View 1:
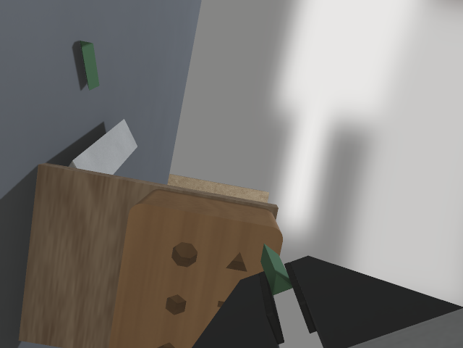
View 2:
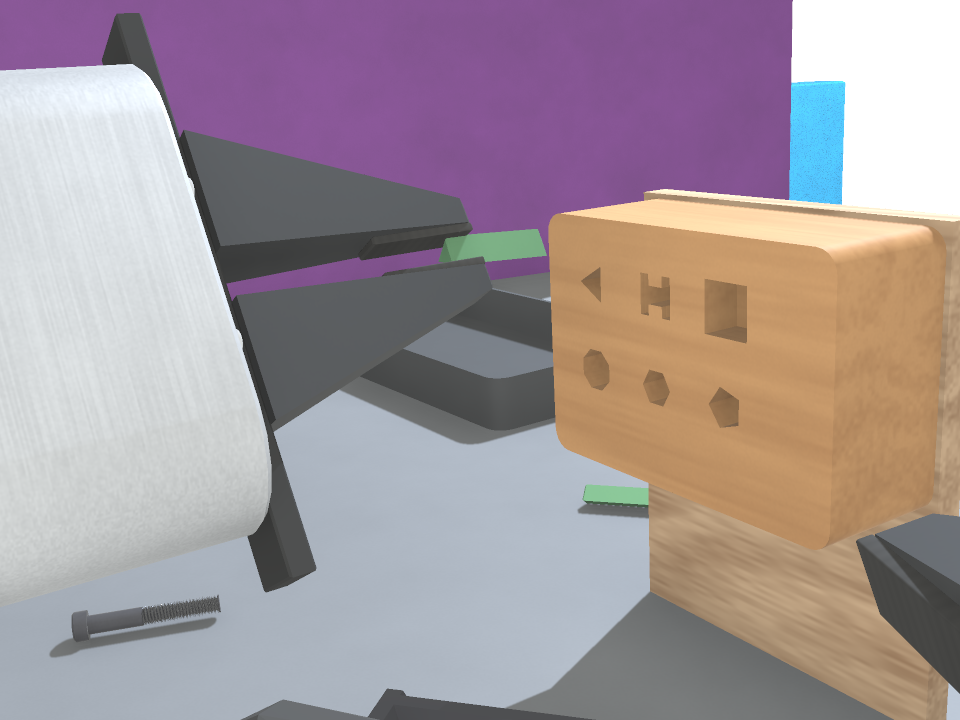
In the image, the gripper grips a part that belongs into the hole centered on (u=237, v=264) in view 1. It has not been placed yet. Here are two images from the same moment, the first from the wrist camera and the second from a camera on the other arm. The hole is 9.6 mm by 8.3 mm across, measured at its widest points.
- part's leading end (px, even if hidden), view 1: [267, 252]
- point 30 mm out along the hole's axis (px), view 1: [239, 296]
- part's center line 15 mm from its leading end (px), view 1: [273, 268]
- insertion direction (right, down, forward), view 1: [-0.01, -0.14, 0.99]
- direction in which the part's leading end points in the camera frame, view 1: [-0.07, -0.17, 0.98]
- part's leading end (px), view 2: [539, 245]
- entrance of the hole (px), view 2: [593, 283]
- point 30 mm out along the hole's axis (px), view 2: [499, 302]
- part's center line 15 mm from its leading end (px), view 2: [492, 250]
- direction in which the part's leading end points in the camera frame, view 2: [0.83, -0.13, 0.55]
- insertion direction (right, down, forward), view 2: [0.84, -0.19, 0.52]
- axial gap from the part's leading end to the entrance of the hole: 9 mm
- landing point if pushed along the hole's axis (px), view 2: [567, 240]
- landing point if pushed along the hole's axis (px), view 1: [265, 245]

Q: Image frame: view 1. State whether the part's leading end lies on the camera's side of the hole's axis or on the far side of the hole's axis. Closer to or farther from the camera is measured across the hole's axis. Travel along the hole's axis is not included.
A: camera's side

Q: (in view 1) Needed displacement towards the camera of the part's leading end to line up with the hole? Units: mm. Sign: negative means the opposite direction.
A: -7

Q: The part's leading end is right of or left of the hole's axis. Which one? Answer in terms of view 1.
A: right

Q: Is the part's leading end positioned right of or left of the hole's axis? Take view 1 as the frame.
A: right

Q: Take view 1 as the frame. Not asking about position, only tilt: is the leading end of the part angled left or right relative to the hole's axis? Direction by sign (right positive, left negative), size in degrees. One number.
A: -3

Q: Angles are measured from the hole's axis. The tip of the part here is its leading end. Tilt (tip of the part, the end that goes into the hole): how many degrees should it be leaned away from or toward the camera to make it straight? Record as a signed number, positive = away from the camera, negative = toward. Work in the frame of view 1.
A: 2°

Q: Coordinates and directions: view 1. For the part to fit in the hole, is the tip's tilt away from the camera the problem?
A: No

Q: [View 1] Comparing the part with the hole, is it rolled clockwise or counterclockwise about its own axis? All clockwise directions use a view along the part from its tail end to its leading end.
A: counterclockwise

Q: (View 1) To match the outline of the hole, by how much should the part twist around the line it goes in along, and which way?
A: Clockwise, 31°.

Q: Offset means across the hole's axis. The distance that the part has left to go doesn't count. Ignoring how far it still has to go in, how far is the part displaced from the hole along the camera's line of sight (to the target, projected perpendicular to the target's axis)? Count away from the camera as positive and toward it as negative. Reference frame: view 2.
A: +8 mm

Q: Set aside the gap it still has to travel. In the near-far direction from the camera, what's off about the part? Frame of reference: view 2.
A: It's too far from the camera.
